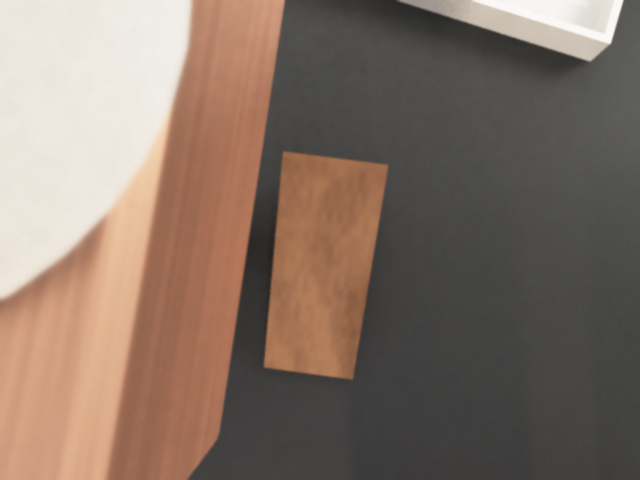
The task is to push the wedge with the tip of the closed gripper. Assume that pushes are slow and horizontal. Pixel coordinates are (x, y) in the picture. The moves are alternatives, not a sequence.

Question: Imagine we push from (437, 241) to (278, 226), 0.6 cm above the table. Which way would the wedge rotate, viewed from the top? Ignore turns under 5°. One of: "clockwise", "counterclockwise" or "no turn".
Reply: counterclockwise

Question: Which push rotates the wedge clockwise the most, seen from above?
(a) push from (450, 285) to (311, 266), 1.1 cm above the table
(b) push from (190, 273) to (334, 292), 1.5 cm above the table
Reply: (a)

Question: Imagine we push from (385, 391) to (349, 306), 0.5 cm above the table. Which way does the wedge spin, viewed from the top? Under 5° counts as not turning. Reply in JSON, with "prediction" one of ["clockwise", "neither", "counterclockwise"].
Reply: {"prediction": "clockwise"}
